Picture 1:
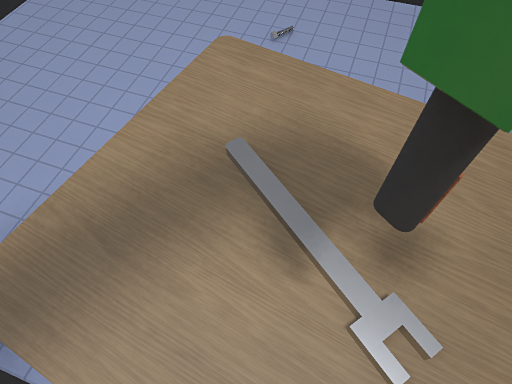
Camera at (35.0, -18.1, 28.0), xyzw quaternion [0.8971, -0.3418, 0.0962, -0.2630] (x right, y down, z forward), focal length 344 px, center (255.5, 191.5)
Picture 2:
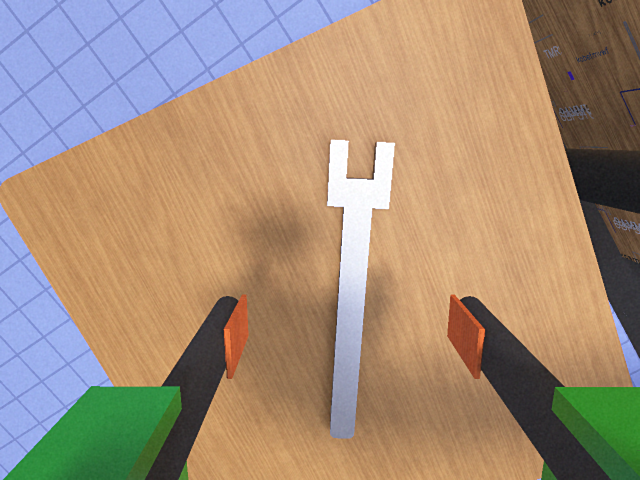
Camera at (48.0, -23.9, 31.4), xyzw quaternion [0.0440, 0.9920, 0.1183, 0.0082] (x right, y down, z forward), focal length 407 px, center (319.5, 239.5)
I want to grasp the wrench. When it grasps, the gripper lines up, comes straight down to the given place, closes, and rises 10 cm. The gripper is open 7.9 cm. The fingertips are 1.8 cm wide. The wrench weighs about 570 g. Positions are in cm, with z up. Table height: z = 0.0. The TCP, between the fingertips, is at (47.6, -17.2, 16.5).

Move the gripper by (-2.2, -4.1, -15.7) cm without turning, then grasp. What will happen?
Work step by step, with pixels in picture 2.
Open fingertips: (307, 174) and (413, 174)
Their height above the table: 0.8 cm
Way in: clear.
The fingers overlap it by 0.4 cm from their tips.
Width at the pads: 4.6 cm
Once gripped, the pads press on it head-on.
Weight: about 570 g
Center of mass: (351, 287), 8.8 cm horizontally from the middle of where it's gripped
That's more twist than the pads can resist.
Answer: It swings in the fingers, since they grip too far from its center of mass.

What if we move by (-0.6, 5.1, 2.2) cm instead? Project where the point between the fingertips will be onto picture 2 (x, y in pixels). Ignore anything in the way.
(376, 465)

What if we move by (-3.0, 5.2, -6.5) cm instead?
(398, 348)

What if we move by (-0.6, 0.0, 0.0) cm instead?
(362, 314)

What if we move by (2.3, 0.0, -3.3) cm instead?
(295, 290)

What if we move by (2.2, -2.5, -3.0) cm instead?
(290, 240)

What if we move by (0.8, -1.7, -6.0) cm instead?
(324, 239)

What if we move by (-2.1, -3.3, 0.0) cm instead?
(397, 228)

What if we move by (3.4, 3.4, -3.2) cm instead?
(280, 358)
